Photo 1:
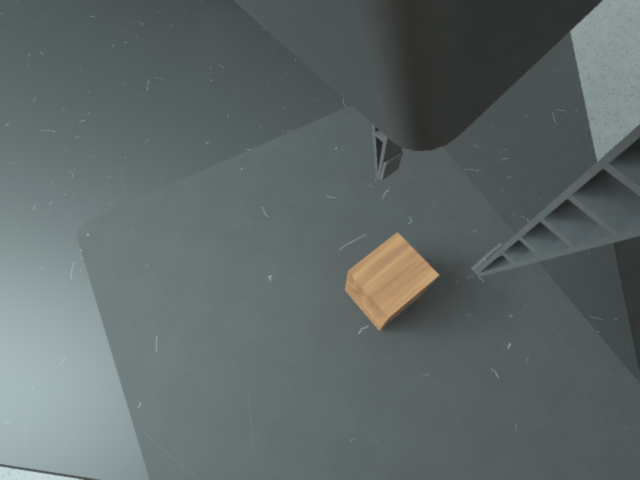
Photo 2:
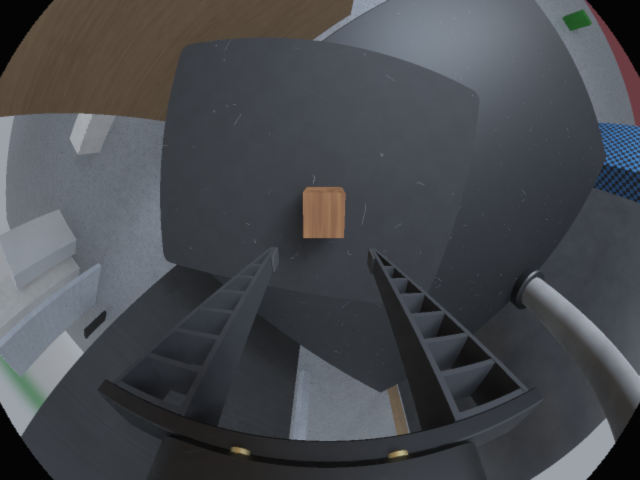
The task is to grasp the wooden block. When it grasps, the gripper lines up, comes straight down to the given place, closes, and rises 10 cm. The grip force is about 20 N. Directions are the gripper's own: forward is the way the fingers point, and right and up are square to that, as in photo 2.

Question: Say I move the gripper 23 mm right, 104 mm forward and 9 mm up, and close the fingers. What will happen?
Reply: A finger hits the wooden block on the way in.

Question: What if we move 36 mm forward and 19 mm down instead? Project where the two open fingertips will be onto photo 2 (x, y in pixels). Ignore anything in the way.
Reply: (287, 258) and (358, 259)

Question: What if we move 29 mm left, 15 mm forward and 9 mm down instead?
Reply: (247, 257) and (325, 258)

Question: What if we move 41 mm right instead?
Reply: (336, 256) and (420, 256)

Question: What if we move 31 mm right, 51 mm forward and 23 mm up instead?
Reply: (323, 207) and (392, 209)
